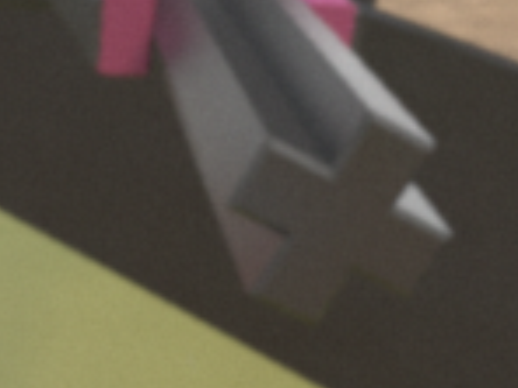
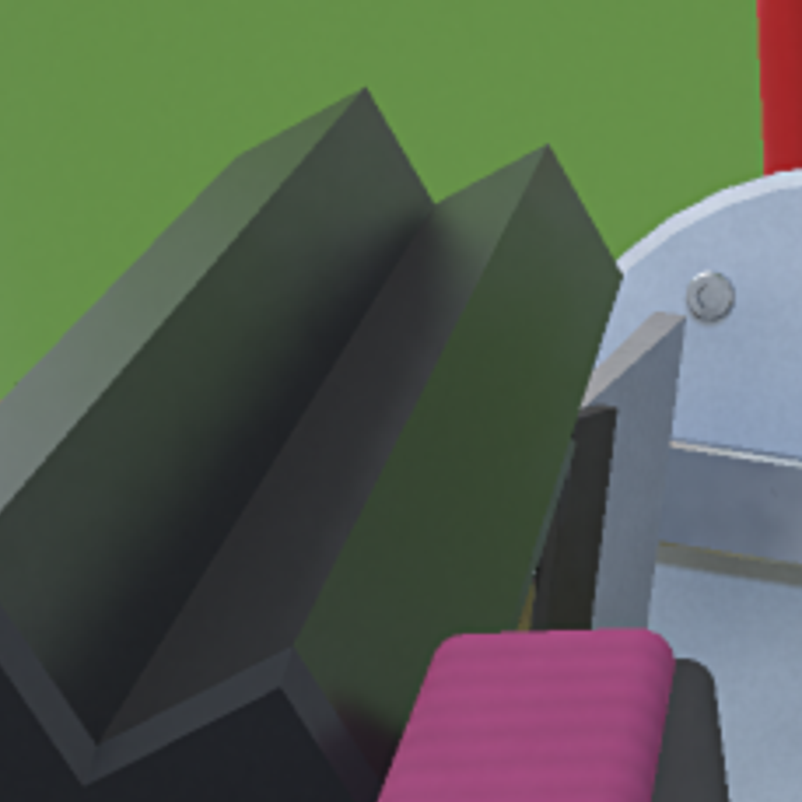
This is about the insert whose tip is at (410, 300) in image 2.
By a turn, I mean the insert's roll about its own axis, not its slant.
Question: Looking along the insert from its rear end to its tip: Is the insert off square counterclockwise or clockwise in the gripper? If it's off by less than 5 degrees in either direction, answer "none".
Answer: counterclockwise

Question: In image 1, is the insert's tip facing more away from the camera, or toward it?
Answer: toward

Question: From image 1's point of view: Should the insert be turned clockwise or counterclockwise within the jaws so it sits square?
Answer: counterclockwise

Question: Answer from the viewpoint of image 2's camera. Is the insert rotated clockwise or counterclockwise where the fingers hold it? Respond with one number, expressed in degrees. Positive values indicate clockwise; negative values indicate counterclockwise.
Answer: -25
